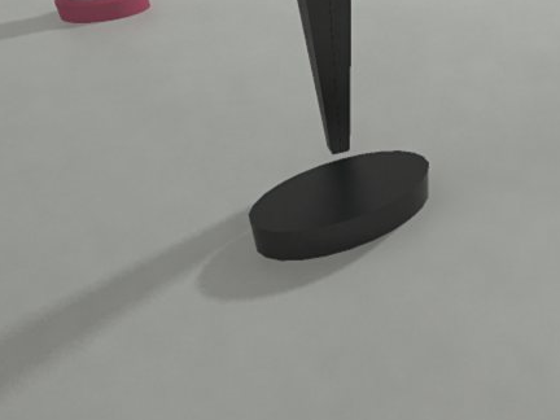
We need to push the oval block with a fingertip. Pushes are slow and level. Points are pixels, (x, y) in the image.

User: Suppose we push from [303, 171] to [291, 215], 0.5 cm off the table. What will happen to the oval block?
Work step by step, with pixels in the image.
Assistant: In the image, it goes mostly down.
The center of mass is at [345, 201]. Projected to the push's height, it's at [345, 206].
The push's line passes left of the center of mass.
Pushing down, left of the center of mass, turns it counterclockwise.
Answer: It slides, and turns counterclockwise by about 25° (seen from above).
